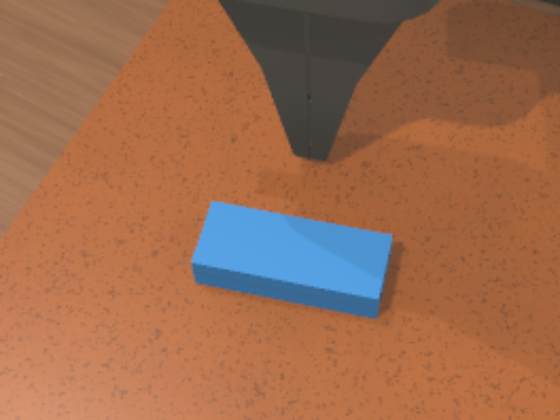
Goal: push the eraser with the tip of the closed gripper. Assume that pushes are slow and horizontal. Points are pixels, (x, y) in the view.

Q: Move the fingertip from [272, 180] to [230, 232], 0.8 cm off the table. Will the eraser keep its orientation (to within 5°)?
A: No
